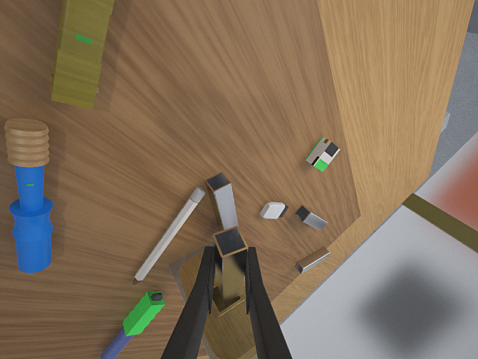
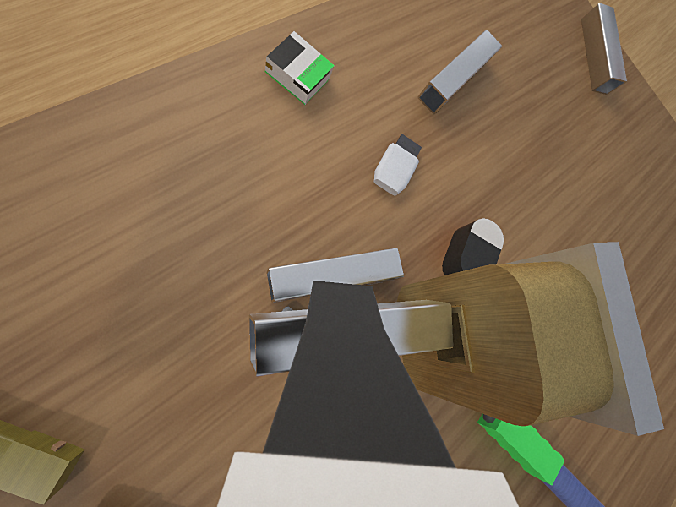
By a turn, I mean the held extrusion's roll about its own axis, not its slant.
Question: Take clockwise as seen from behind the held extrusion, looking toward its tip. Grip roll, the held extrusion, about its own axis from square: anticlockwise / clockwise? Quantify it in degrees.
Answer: Anticlockwise, 23.1°

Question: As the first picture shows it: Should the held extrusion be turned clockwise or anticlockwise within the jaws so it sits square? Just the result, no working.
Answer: Clockwise

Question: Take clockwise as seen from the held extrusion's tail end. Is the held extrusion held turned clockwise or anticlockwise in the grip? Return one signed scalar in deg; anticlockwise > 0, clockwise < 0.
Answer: 23.1

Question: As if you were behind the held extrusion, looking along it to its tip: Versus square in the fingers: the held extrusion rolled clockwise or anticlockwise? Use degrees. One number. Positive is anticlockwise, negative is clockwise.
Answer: 23.1

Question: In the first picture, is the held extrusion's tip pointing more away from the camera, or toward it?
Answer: Away
